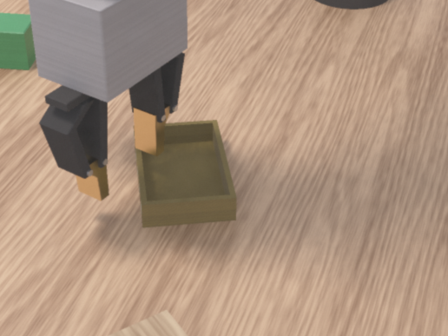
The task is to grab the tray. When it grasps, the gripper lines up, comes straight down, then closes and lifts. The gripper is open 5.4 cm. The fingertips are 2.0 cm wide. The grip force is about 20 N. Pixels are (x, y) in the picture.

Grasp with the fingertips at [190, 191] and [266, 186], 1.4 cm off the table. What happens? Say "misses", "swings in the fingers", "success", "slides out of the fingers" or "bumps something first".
success
